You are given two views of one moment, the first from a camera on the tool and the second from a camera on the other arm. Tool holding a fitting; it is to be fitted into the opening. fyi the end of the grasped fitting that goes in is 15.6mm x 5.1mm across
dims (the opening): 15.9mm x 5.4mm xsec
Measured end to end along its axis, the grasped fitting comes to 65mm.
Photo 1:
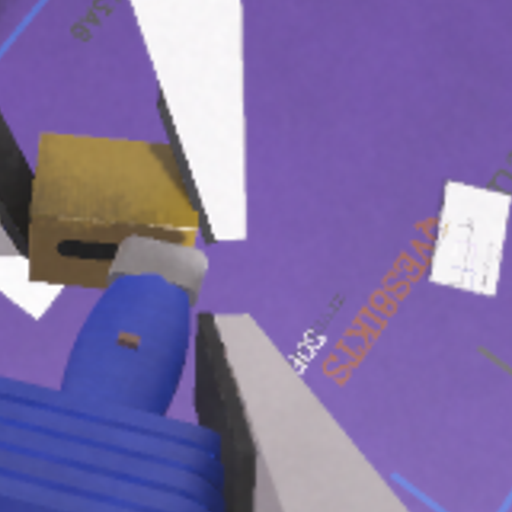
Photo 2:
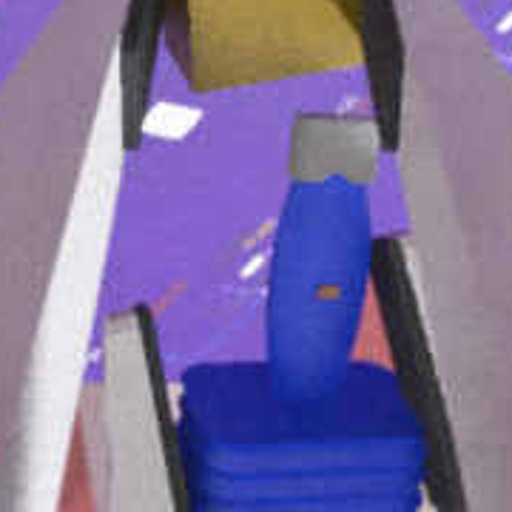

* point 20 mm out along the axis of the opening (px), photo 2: (256, 165)
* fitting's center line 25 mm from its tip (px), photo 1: (129, 352)
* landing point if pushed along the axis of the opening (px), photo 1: (165, 219)
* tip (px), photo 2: (337, 117)
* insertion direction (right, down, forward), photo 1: [0.08, -0.77, 0.63]

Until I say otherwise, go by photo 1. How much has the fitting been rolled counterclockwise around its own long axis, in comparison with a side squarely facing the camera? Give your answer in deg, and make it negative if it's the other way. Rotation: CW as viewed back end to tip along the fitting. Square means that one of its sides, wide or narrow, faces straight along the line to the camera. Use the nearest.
9.4
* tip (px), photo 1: (164, 252)
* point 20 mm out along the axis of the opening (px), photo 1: (92, 342)

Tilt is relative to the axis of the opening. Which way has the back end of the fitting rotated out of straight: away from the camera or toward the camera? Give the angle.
Toward the camera, 11.6°
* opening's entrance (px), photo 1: (99, 251)
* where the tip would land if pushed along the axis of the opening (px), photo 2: (337, 76)

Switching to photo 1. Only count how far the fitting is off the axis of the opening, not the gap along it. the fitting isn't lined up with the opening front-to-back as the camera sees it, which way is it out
forward, toward the camera

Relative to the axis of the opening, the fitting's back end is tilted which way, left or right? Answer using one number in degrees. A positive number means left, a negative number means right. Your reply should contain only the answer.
11.9

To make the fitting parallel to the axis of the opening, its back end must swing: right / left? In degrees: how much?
11.9° right
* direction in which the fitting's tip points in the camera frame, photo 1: [0.29, -0.61, 0.74]
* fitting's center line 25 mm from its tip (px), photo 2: (320, 267)
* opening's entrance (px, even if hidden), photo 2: (253, 60)

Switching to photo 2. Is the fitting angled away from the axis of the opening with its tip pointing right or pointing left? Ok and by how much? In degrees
8.1° right
